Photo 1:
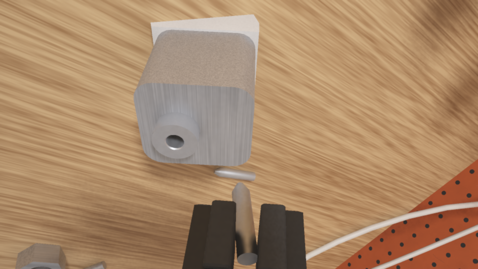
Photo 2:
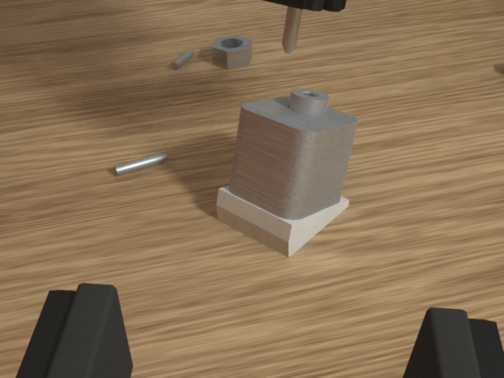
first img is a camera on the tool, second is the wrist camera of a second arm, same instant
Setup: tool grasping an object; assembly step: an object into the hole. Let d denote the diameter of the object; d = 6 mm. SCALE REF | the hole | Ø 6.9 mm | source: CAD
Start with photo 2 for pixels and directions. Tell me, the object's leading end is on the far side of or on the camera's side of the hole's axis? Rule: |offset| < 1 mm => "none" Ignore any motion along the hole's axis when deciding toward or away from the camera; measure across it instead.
Camera's side
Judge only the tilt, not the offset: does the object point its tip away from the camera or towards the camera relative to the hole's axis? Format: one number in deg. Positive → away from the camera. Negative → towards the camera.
8
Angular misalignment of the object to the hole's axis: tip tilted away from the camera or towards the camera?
Away
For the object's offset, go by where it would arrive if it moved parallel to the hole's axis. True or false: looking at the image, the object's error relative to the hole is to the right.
False
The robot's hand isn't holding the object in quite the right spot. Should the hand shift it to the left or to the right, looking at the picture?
It should shift it to the right.
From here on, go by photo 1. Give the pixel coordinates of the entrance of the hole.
[174, 142]
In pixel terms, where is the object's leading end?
[239, 184]
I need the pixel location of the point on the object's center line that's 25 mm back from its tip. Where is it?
[246, 248]
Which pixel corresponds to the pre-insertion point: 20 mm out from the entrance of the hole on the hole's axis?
[165, 182]
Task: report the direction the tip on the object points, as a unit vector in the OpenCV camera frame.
[-0.07, -0.62, 0.78]
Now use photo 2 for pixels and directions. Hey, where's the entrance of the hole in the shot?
[310, 94]
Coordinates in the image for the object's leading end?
[287, 52]
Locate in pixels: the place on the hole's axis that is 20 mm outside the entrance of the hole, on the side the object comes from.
[318, 50]
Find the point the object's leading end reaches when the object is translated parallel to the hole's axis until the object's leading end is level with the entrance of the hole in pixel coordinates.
[279, 101]
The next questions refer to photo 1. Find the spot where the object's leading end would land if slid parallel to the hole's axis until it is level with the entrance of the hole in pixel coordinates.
[242, 142]
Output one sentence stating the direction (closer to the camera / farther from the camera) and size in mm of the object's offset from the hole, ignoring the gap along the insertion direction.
The object is 5.0 mm closer to the camera.
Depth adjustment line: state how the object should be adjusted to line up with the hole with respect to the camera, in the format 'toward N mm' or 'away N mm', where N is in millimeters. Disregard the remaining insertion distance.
away 5.0 mm
